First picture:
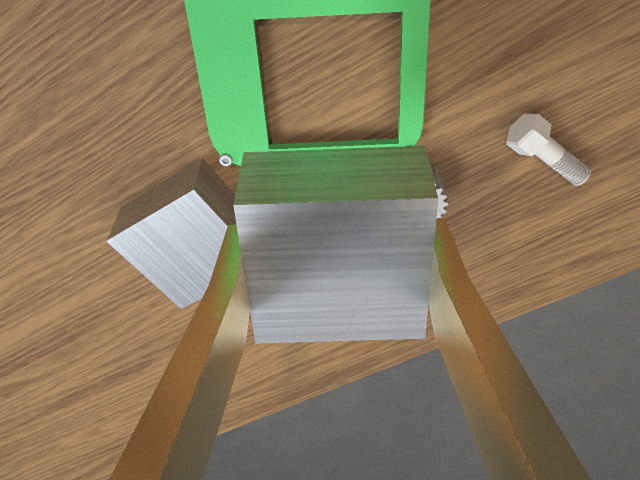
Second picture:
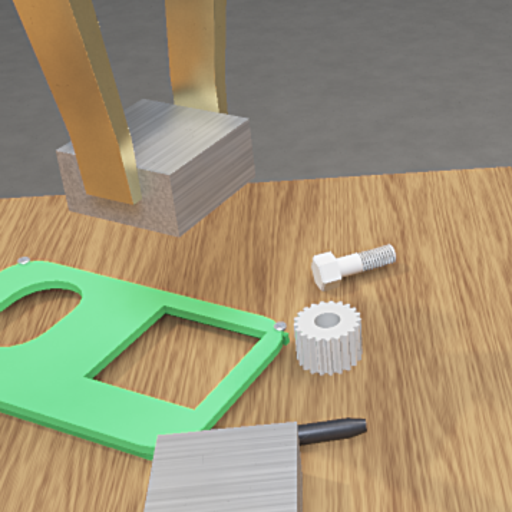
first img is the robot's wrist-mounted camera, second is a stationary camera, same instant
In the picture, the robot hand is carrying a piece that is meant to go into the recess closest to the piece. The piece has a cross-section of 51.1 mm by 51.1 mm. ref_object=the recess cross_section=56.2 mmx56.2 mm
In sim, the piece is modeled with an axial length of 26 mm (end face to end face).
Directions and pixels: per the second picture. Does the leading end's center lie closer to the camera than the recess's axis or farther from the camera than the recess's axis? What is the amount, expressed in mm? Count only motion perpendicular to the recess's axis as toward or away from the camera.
Closer, 4.6 mm
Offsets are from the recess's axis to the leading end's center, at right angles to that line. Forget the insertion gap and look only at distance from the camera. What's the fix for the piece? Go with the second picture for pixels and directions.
Move it away from the camera.
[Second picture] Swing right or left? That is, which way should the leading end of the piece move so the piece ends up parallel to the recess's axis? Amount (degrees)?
0°
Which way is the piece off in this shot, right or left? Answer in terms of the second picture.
It's off to the right.
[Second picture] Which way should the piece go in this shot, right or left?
It should go left.
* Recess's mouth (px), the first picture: [330, 85]
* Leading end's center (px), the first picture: [336, 221]
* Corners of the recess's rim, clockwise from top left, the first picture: [253, 19], [402, 11], [398, 143], [268, 149]
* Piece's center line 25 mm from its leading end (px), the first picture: [337, 275]
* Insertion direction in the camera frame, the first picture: [0.00, -0.62, 0.78]
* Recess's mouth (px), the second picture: [178, 353]
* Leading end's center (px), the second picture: [165, 193]
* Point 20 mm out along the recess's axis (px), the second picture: [171, 316]
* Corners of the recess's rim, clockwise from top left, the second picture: [82, 376], [163, 305], [267, 332], [194, 410]
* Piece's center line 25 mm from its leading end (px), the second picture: [155, 136]
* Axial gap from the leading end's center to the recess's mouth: 81.5 mm
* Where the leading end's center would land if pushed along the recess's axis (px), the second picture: [192, 357]
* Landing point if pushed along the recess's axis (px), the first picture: [332, 102]
